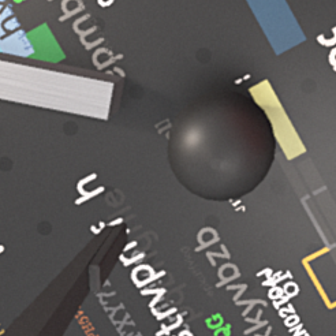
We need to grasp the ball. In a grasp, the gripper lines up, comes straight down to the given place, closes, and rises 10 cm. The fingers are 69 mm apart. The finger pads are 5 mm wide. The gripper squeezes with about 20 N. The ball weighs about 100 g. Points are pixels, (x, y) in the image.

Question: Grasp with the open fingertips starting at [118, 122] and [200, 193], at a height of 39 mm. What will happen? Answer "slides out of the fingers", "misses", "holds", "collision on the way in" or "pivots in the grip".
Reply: collision on the way in
